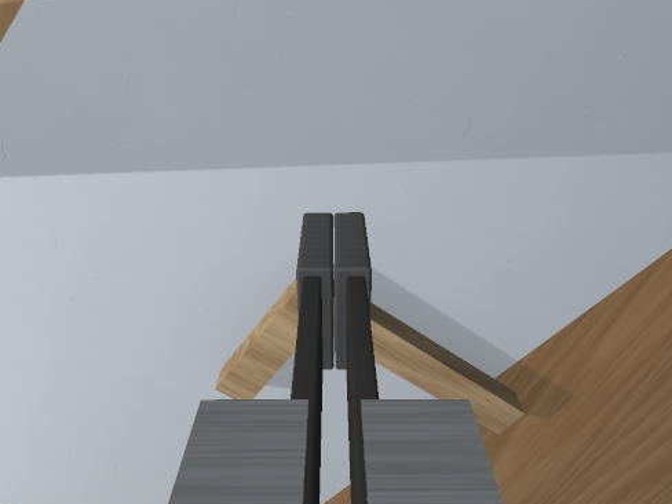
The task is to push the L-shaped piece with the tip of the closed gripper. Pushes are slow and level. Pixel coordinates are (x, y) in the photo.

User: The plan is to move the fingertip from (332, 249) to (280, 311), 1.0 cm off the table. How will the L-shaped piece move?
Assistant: It slides, and turns counterclockwise by about 20° (seen from above).
